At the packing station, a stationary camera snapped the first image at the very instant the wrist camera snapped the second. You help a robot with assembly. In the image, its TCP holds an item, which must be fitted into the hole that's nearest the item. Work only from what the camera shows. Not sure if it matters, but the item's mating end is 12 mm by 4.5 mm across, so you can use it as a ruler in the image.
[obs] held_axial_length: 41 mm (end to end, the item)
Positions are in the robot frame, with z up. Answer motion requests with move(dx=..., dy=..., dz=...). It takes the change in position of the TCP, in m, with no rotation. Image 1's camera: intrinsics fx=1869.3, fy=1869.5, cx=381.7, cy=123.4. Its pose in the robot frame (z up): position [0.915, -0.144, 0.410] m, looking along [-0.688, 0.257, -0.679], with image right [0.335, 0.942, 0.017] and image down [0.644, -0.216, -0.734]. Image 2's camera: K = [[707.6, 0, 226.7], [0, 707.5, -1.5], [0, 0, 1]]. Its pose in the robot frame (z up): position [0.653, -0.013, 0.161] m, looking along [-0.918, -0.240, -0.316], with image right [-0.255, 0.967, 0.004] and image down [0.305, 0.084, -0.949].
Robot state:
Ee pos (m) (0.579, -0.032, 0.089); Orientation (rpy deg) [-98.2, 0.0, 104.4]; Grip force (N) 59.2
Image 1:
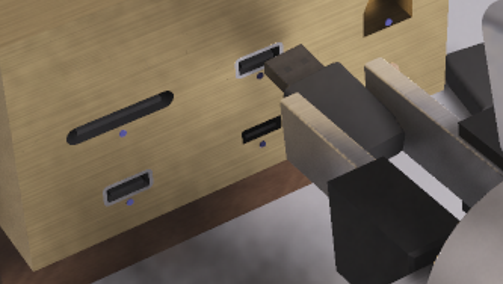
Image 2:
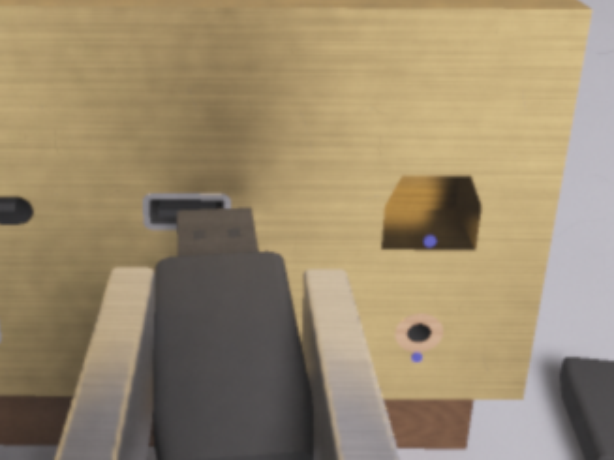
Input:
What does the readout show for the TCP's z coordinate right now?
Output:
0.089 m
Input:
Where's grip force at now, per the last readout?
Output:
59.2 N
